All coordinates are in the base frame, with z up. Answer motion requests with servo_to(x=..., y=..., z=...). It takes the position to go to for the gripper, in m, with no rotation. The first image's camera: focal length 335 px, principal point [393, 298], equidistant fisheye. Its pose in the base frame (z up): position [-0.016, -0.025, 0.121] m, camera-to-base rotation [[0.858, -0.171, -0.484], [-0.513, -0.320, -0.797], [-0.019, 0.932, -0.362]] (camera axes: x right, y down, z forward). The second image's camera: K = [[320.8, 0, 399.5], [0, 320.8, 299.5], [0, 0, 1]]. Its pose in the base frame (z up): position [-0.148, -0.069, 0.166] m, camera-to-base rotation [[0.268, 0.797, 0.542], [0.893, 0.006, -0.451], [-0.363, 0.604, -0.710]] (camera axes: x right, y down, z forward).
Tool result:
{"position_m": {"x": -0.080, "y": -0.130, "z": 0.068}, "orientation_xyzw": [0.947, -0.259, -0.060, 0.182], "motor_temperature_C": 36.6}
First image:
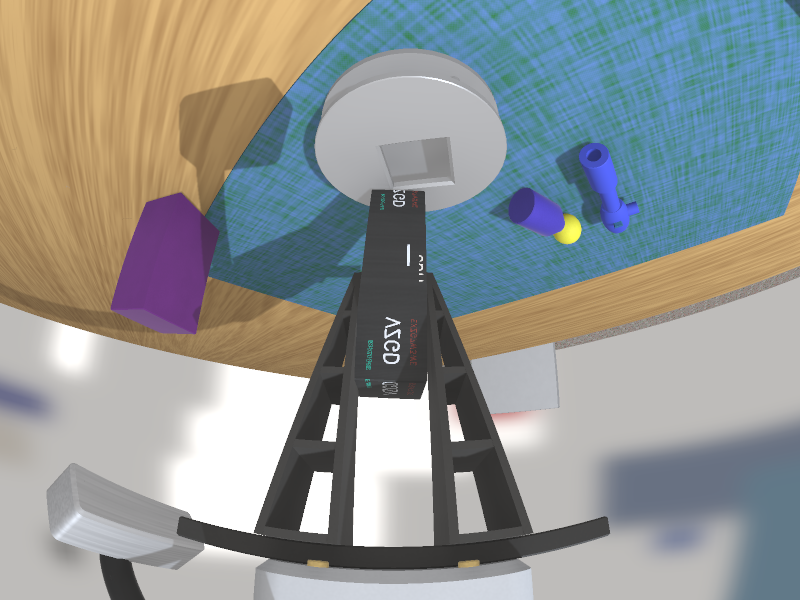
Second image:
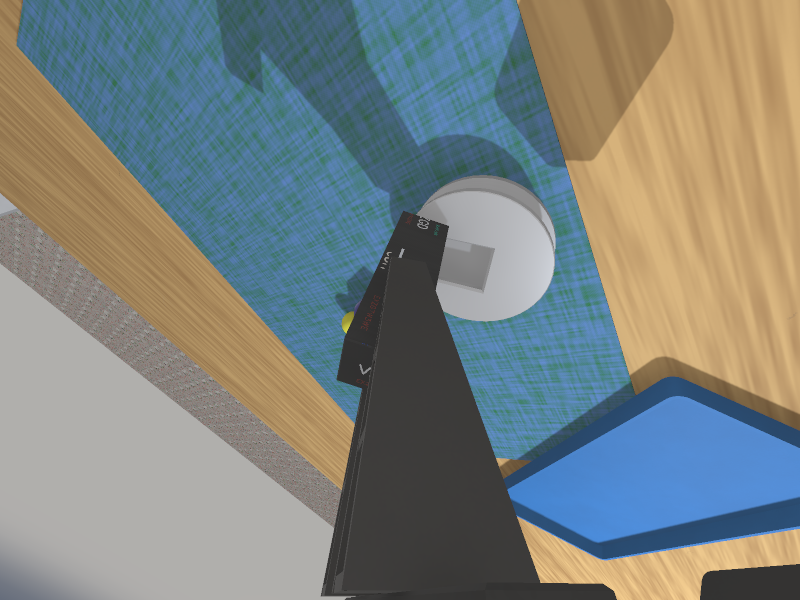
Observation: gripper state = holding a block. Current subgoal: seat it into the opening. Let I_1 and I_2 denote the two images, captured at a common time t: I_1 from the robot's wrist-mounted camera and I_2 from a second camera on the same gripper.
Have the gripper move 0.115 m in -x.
servo_to(x=-0.195, y=-0.130, z=0.068)

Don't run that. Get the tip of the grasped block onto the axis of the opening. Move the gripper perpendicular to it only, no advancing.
servo_to(x=-0.060, y=-0.112, z=0.068)
